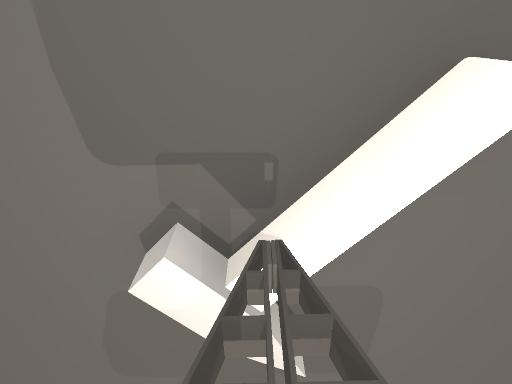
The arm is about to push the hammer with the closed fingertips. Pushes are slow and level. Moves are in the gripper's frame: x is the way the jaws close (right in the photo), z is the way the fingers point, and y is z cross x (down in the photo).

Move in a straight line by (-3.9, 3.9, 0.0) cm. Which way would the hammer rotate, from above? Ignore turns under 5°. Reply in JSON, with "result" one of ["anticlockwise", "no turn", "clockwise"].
{"result": "anticlockwise"}
